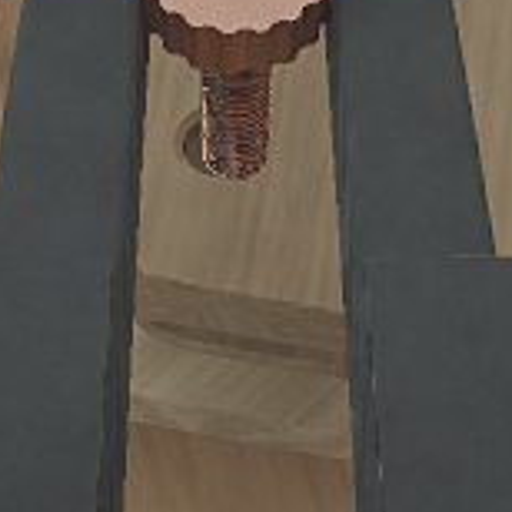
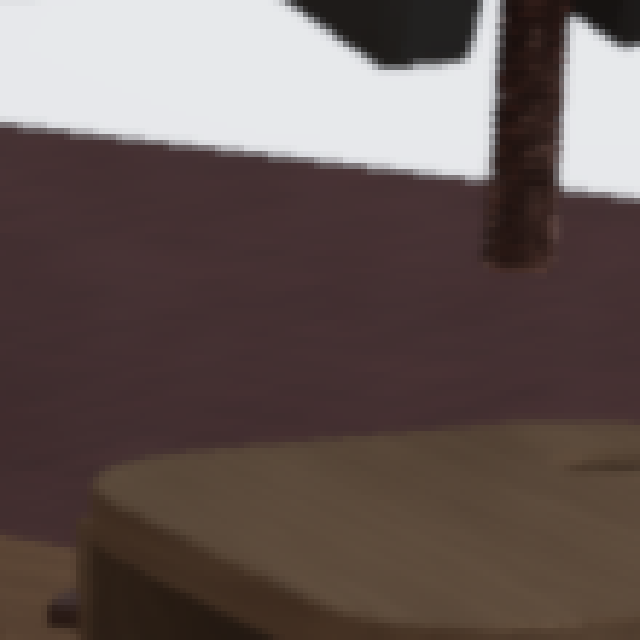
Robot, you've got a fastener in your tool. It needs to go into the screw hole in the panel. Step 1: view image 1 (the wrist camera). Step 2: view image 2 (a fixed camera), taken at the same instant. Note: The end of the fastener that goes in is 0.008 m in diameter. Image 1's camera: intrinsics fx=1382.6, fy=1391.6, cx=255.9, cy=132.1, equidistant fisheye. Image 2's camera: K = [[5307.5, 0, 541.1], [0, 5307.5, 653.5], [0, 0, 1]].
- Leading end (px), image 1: x=236, y=153
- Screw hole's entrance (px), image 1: x=215, y=142
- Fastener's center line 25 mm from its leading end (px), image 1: x=236, y=28
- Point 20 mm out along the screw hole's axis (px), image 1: x=212, y=67
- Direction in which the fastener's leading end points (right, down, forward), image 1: [-0.01, 0.53, 0.85]
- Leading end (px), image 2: x=517, y=265
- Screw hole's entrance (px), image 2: x=604, y=460
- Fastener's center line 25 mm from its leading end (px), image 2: x=533, y=22
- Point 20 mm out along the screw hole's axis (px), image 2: x=608, y=265
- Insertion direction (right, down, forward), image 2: [-0.02, 0.97, 0.24]
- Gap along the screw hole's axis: 18.7 mm
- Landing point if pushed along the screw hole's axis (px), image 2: x=514, y=445
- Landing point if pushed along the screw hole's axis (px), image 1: x=236, y=217
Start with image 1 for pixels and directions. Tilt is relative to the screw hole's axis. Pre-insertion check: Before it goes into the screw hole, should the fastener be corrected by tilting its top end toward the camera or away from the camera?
Its top end should be tilted 4.5° toward the camera.
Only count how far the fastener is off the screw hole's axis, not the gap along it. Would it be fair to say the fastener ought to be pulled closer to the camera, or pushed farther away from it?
pushed
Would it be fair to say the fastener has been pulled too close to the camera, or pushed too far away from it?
pulled
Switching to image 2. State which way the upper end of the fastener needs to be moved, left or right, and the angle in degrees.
Left, 2.6 degrees
